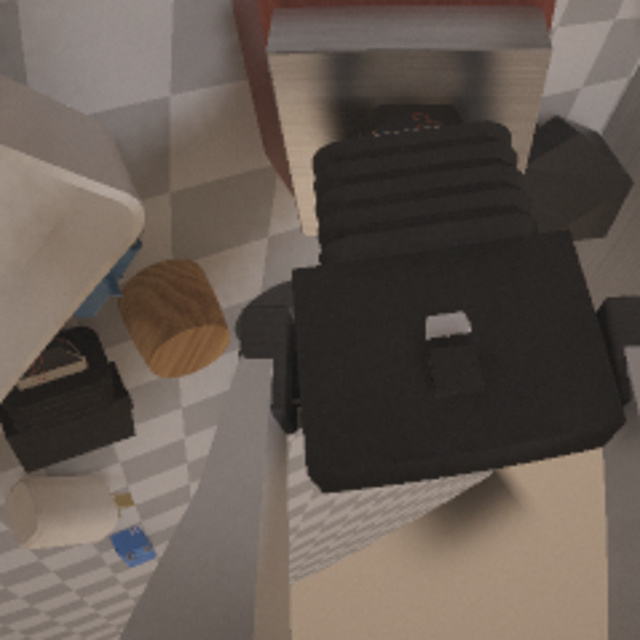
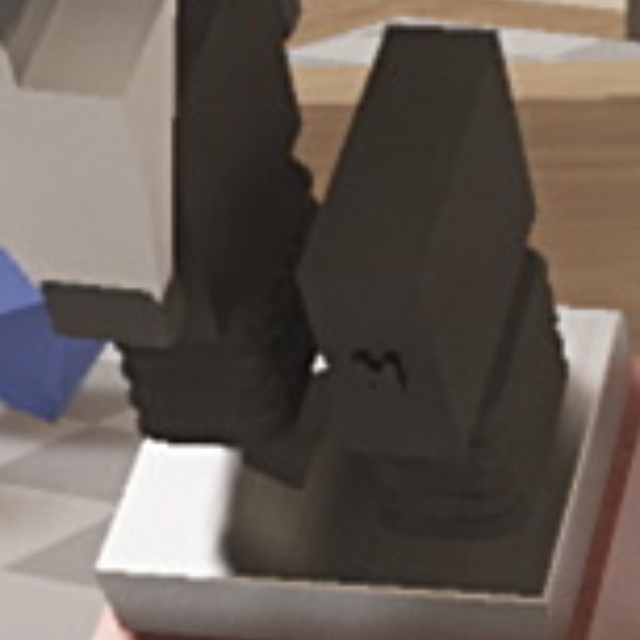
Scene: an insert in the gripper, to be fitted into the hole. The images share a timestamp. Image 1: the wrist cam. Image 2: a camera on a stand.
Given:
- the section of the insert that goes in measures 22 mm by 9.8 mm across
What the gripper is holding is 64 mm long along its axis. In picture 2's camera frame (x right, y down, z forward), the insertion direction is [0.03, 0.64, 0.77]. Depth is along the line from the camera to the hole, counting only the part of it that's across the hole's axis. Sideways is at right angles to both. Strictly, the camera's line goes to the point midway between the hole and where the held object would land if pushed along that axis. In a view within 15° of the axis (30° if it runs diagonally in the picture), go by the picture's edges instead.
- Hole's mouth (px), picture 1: (414, 122)
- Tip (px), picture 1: (404, 120)
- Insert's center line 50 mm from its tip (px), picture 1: (451, 371)
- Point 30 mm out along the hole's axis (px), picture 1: (420, 254)
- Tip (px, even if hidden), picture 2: (256, 421)
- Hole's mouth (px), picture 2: (289, 424)
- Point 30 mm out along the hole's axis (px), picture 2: (237, 267)
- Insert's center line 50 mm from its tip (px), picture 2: (178, 117)
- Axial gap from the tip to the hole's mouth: 3 mm
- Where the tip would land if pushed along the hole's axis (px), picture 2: (261, 434)
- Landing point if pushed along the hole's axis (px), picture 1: (403, 110)
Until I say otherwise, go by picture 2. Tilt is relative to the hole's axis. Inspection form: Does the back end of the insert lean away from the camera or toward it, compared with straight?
The back end leans 5.6° away from the camera.
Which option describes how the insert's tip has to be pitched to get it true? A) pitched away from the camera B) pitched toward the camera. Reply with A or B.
A
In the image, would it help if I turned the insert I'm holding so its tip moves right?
Yes
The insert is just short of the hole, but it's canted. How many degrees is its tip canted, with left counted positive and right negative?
+3.3°
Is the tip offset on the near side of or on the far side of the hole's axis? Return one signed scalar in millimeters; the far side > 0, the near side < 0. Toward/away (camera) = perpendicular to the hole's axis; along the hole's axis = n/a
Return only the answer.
0
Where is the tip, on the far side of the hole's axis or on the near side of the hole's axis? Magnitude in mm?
0 mm
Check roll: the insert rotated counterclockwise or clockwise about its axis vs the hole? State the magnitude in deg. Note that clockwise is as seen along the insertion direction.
Counterclockwise, 3.0 deg
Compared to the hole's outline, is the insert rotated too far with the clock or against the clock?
against
